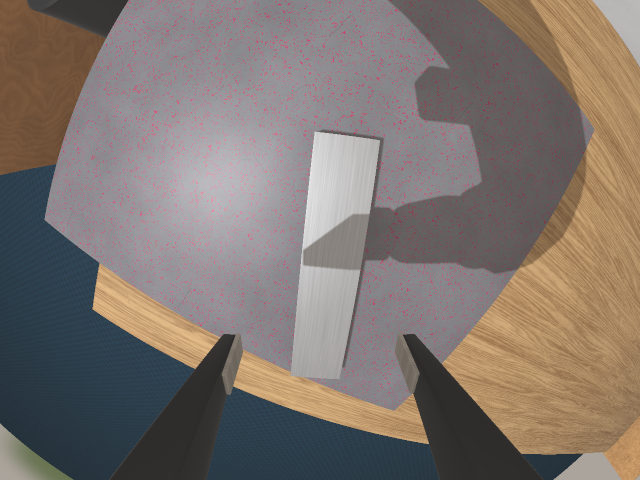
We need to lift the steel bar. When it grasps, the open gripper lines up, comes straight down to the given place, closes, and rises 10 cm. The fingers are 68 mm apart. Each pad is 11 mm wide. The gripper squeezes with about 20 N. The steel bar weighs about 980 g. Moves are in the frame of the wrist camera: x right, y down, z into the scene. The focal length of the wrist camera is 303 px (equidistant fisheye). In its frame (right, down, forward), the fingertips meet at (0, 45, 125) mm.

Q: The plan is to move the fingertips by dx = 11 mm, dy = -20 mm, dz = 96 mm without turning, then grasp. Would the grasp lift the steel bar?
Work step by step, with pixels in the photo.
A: Open fingertips: (287, 274) and (379, 274)
Their height above the table: 5 mm
Way in: clear.
The fingers overlap it by 10 mm from their tips.
Width at the pads: 42 mm
Once gripped, the pads press on it about 5° from head-on.
Weight: about 980 g
Center of mass: (328, 272), 2 mm horizontally from the middle of where it's gripped
The pads can hold that.
Answer: Yes
